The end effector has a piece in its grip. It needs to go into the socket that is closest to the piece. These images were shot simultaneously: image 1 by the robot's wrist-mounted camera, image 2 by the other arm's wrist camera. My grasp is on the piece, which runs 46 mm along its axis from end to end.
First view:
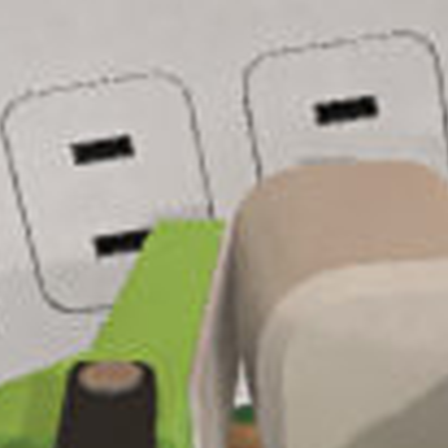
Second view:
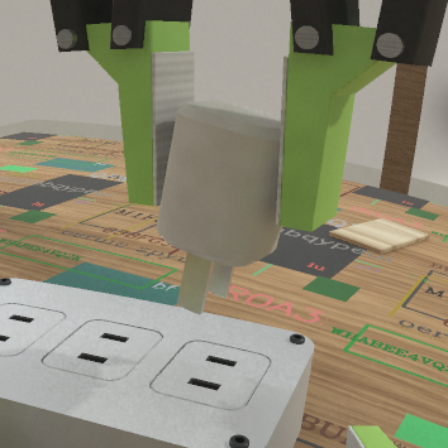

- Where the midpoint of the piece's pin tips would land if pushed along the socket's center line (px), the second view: (198, 368)
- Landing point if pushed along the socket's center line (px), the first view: (322, 160)
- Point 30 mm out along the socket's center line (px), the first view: (362, 251)
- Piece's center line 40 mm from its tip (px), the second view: (238, 141)
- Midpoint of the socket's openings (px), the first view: (354, 158)
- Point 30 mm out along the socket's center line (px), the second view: (221, 260)
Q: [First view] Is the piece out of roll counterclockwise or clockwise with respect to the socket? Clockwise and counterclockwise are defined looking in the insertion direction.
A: Clockwise
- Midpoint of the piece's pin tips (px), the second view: (202, 301)
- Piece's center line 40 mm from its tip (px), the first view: (392, 366)
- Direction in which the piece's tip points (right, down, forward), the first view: [-0.21, -0.39, 0.89]
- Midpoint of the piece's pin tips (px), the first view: (323, 215)
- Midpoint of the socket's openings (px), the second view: (213, 372)
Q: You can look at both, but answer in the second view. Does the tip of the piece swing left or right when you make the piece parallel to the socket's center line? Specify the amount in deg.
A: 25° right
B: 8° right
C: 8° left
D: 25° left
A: B
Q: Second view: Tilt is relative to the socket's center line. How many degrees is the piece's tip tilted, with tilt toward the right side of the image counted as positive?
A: -8°
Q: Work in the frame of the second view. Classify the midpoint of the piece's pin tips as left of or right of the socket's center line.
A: Left
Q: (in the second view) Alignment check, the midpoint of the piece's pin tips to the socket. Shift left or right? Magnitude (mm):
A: Right, 3.7 mm
